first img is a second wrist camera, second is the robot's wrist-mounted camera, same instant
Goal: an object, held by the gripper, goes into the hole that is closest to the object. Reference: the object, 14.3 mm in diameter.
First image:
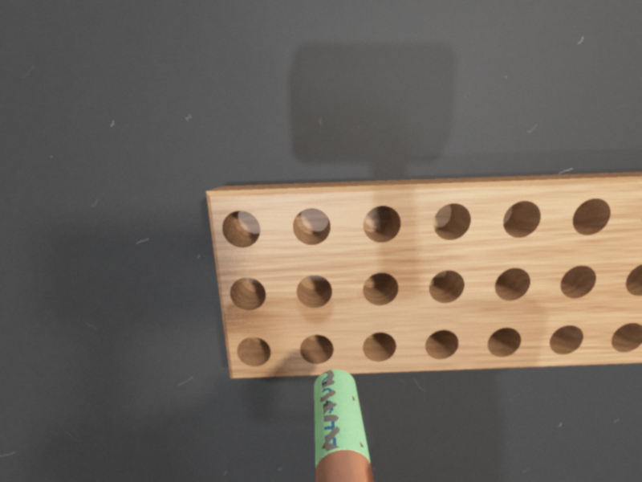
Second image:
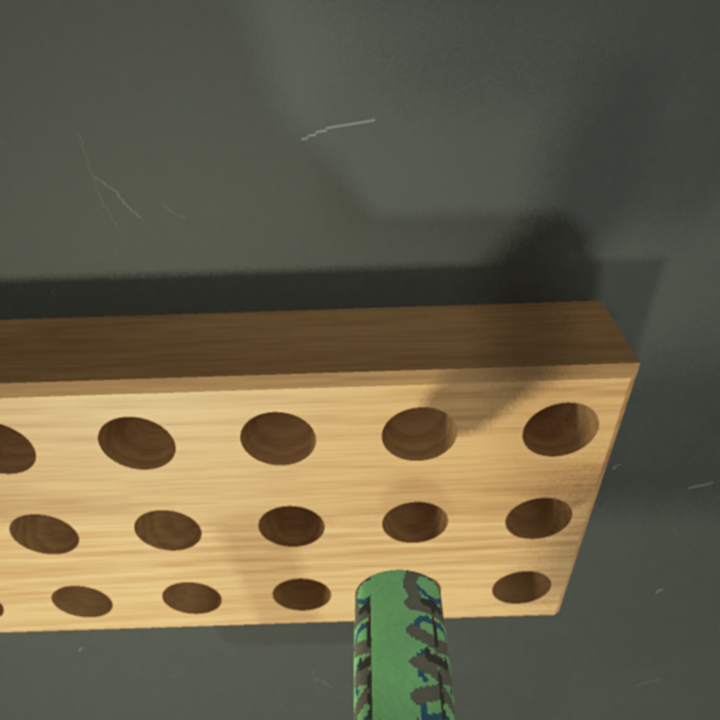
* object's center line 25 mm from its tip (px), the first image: [341, 454]

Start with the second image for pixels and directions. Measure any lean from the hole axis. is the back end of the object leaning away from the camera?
no

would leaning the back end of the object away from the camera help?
yes

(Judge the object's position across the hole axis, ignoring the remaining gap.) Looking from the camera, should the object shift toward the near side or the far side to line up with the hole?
Near side

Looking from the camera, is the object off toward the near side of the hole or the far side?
Far side
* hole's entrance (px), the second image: [419, 435]
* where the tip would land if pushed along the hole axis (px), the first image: [330, 336]
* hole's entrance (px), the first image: [316, 349]

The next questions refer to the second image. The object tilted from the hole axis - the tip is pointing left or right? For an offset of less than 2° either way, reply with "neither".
neither
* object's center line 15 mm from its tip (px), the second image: [402, 685]
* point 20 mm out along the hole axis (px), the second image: [430, 517]
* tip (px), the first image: [334, 385]
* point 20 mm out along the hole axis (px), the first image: [316, 381]
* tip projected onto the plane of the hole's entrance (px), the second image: [387, 458]
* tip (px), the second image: [397, 593]

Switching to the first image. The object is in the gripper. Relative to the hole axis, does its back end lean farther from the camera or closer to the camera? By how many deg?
farther, 2°
